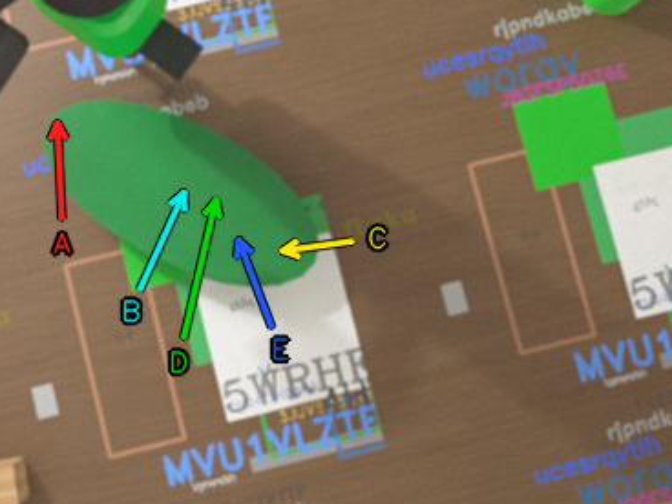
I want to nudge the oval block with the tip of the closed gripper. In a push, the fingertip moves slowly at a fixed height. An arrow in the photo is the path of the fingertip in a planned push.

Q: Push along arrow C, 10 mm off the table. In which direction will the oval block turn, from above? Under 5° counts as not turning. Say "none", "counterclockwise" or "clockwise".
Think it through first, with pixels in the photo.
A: The push goes from (351, 241) to (282, 250).
In the photo, it goes mostly left.
The center of mass is at (181, 195).
The push's line passes below the center of mass.
Pushing left, below the center of mass, turns it clockwise.
Answer: clockwise
